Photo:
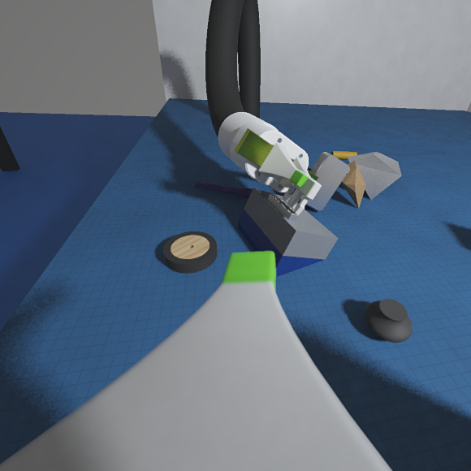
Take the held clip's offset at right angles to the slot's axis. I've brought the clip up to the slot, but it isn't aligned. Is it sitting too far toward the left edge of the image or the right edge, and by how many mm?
The right edge, 6.5 mm
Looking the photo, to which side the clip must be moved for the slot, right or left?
Left
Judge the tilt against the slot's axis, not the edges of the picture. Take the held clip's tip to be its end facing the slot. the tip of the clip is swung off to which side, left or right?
left
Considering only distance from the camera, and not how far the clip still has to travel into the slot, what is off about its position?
It is too close to the camera
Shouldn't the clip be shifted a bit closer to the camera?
No
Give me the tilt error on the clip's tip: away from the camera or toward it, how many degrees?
Toward the camera, 4°
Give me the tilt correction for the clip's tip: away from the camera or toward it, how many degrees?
Away from the camera, 4°
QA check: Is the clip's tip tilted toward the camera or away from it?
The tip is tilted 4° toward the camera.
